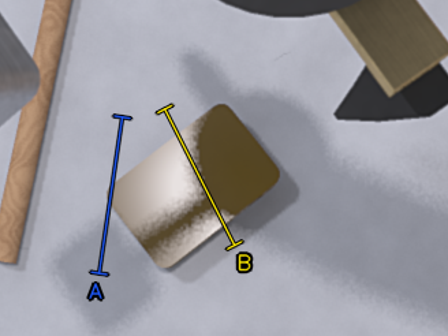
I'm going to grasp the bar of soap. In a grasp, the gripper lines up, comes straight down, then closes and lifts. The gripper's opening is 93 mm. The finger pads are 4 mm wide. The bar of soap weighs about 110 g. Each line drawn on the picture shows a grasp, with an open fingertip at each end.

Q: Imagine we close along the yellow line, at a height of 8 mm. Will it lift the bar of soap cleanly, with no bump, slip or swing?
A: Yes.
